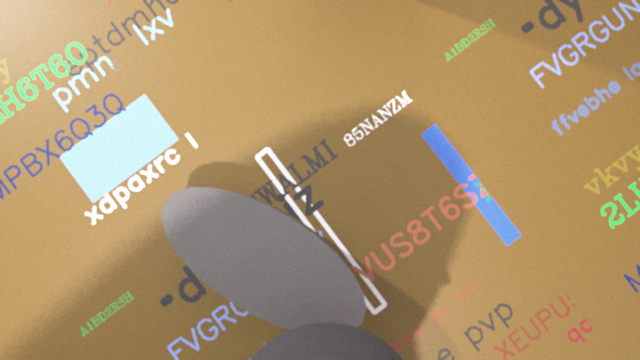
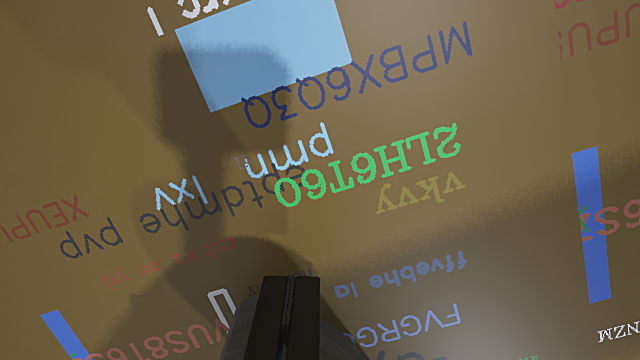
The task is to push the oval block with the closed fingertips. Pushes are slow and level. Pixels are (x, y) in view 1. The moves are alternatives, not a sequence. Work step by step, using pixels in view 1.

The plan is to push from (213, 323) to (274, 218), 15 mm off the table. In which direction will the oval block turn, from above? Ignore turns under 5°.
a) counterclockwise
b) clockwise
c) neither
Center of mass: (267, 257)
Looking along the push, its line passes 7 mm left of the center of mass.
Pushing on the left turns it clockwise.
Answer: b

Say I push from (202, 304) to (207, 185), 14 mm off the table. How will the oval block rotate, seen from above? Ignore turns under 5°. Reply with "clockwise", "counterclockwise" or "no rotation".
Center of mass: (267, 257)
Looking along the push, its line passes 31 mm left of the center of mass.
Pushing on the left turns it clockwise.
Answer: clockwise

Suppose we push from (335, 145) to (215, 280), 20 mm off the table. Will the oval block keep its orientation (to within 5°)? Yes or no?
Center of mass: (267, 257)
Looking along the push, its line passes 11 mm right of the center of mass.
Pushing on the right turns it counterclockwise.
Answer: No
